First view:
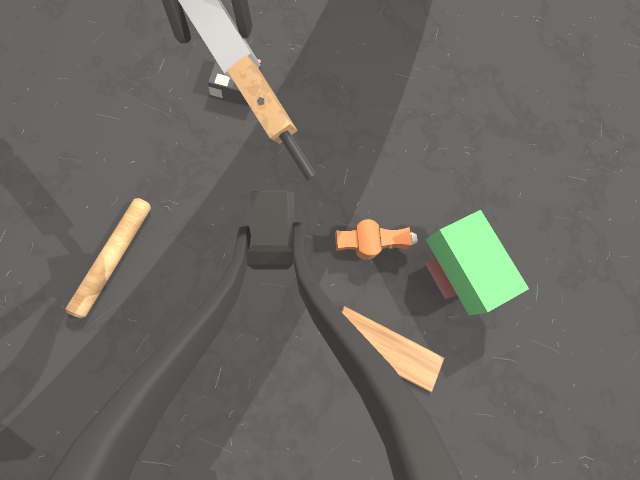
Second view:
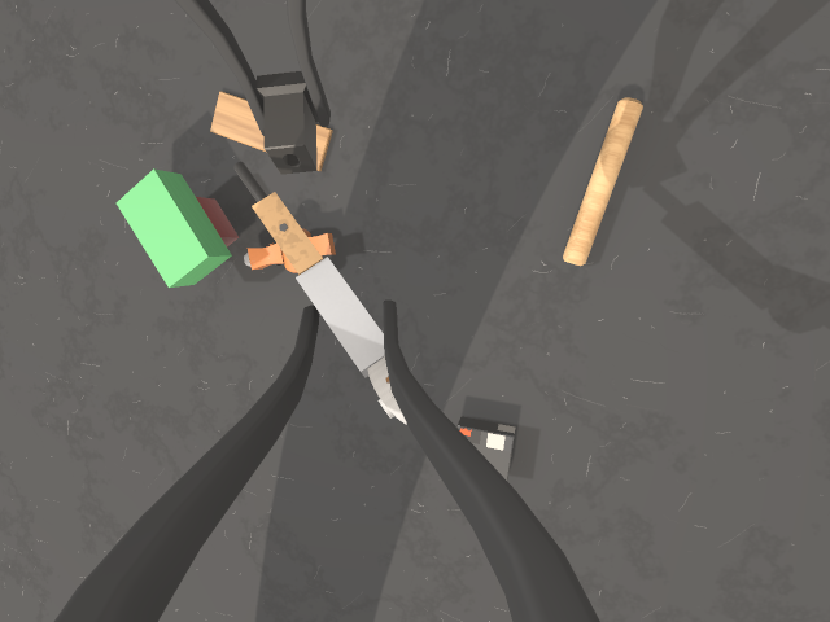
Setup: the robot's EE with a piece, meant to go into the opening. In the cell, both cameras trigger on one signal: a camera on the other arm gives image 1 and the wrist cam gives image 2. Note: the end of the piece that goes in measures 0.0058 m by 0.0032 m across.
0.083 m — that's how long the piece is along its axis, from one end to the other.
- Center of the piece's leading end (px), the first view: (311, 178)
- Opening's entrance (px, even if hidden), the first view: (273, 191)
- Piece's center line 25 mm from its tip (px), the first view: (267, 107)
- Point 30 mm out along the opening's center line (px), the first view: (270, 94)
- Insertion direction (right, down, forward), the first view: [0.01, 1.00, 0.10]
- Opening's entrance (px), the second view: (291, 160)
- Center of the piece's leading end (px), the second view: (240, 168)
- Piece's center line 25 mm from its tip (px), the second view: (288, 235)
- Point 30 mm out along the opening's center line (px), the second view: (293, 259)
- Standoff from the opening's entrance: 4 mm
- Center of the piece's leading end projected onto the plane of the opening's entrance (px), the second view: (240, 156)
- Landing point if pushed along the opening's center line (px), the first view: (312, 190)
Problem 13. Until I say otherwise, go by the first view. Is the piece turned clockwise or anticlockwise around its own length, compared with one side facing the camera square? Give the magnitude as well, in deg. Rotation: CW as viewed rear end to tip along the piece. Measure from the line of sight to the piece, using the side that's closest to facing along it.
6° clockwise
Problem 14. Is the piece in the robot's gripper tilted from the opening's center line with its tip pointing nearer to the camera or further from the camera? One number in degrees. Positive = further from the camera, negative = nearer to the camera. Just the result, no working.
-5
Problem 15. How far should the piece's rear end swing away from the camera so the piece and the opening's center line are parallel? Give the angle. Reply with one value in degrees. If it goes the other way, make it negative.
-5
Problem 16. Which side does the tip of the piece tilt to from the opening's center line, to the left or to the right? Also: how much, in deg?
31° right
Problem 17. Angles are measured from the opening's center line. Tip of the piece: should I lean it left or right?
Left.
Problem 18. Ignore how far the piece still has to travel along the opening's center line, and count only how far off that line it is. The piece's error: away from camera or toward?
Toward the camera.
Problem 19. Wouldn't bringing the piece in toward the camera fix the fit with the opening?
No
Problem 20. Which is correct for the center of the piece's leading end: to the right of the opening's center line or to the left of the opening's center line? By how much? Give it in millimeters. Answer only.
12 mm right
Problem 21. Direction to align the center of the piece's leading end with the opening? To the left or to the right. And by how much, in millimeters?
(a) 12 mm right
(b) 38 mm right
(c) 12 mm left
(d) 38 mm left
c
